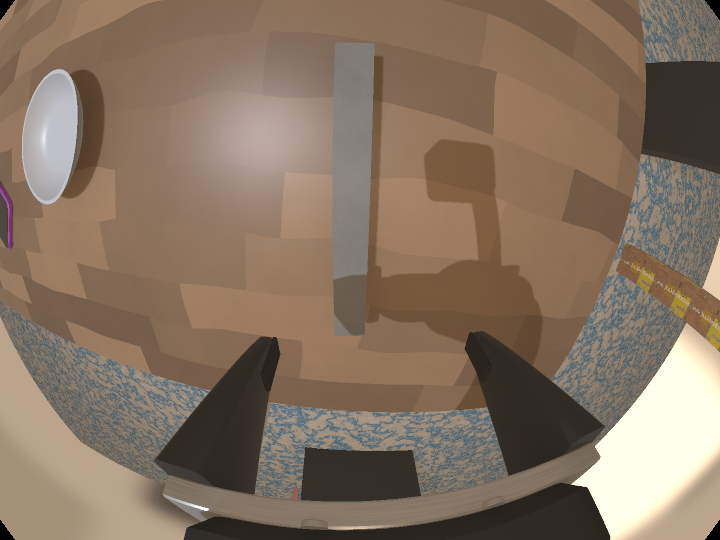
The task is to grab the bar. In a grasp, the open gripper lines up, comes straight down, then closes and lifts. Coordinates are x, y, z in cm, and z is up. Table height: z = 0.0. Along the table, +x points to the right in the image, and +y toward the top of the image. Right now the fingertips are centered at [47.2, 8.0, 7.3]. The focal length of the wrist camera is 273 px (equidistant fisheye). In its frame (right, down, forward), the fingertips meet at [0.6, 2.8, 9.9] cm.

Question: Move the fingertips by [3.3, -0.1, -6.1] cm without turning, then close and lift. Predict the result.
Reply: A finger hits the bar on the way in.
